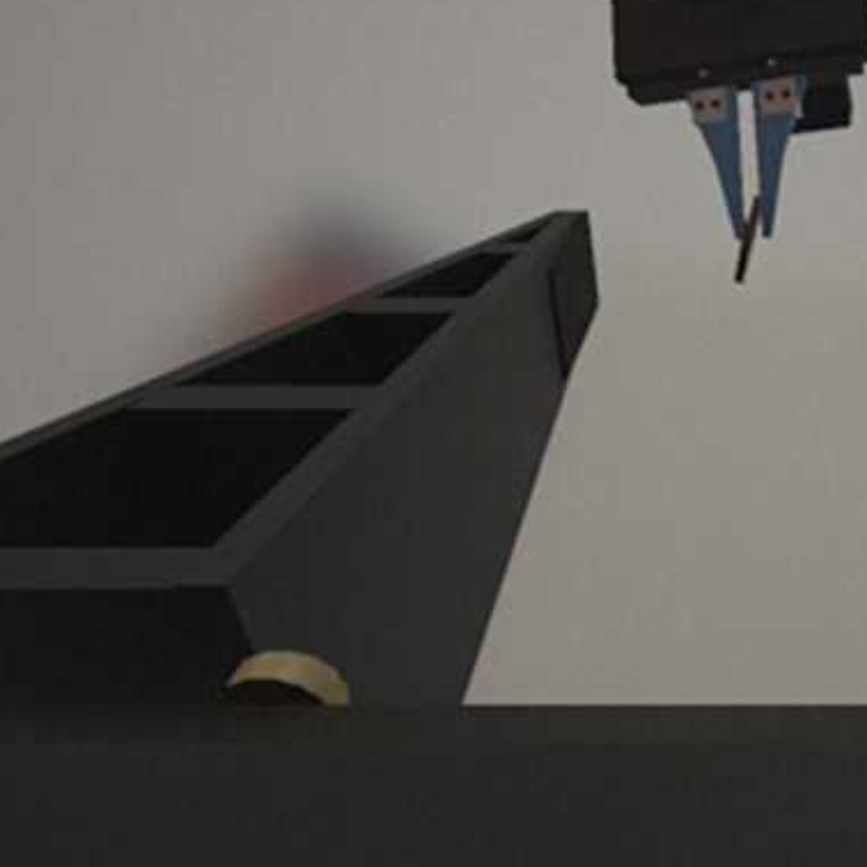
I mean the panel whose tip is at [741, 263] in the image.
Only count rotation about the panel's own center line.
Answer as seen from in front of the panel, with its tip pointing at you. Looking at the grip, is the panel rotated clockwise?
yes
